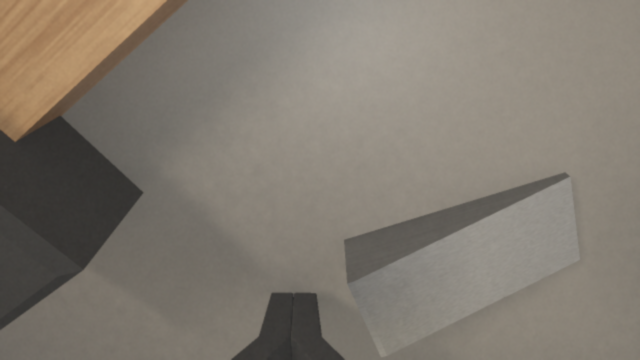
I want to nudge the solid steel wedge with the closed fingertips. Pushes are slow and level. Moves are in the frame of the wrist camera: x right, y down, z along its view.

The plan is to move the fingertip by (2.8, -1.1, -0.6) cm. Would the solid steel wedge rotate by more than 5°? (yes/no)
no

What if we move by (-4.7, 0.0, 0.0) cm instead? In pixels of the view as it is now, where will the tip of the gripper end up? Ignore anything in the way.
(163, 312)

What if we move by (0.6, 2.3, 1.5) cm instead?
(312, 359)

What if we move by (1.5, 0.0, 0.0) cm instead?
(337, 312)
